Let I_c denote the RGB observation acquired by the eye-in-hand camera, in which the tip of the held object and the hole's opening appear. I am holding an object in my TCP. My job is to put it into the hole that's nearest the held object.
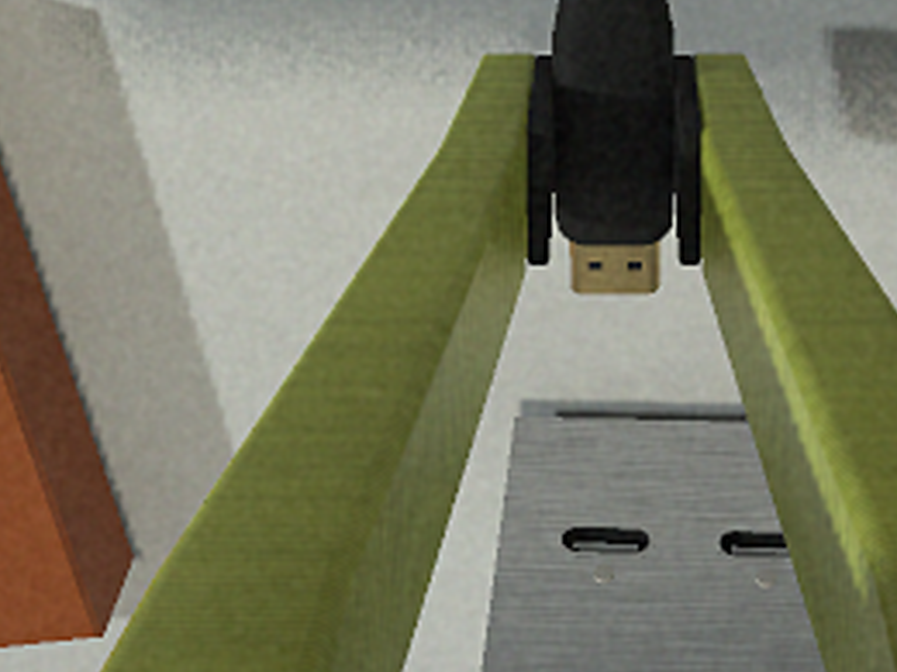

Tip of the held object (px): (615, 287)
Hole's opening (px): (605, 540)
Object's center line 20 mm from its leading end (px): (613, 100)
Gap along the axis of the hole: 34 mm
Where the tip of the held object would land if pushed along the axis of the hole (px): (617, 575)
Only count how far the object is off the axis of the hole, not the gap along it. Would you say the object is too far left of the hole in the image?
No
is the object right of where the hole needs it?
yes
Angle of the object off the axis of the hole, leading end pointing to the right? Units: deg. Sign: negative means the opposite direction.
0
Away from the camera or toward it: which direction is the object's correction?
Away from the camera.
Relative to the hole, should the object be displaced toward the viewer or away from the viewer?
Away from the viewer
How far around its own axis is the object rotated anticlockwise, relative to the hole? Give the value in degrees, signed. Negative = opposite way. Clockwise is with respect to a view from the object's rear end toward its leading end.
+2
